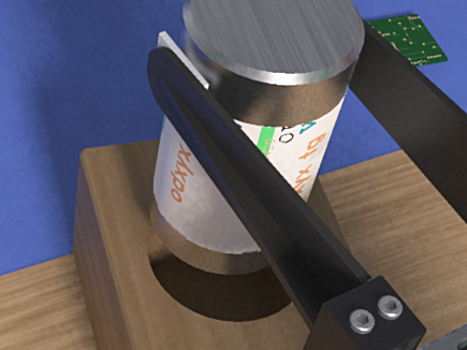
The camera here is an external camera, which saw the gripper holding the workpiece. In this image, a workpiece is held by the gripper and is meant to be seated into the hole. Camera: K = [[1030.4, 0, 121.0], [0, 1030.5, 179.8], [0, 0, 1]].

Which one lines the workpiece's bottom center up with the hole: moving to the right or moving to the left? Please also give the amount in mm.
5.2 mm right

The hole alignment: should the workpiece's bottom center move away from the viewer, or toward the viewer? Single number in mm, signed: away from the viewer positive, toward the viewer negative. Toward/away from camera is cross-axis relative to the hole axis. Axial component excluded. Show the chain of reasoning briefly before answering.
Bottom at (222, 216), hole at (227, 251)
Gap along the axis ≈ 12.4 mm
Pushed straight in, it lands at (216, 237)
Its miss has a component of 10.7 px away from the viewer
Scale that way ≈ 2.25 px/mm
Offset = 10.7 / 2.25 = 4.8 mm
Final answer: -4.8

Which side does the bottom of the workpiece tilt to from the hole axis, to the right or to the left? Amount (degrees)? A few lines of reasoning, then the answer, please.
Bottom at (222, 216)
50 mm back along its center line: (247, 119)
If it were straight, that would be at (247, 119)
The difference has a component of 0.3 px to the left
At about 3.24 px/mm, that's 0.3 / 3.24 = 0.1 mm
Its tail end leans asin(0.1 / 50) = 0° that way
Final answer: 0°
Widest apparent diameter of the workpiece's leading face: 136 px
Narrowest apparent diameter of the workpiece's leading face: 105 px
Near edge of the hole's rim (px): (210, 318)
